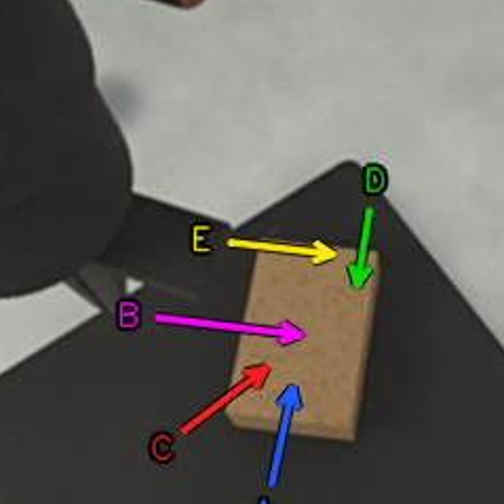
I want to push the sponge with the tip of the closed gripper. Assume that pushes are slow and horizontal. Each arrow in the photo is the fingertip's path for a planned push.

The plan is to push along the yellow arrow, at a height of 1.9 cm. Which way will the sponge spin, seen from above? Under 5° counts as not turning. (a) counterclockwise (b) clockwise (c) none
b

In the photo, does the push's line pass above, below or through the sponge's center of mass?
Above it

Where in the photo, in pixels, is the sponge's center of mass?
(306, 338)
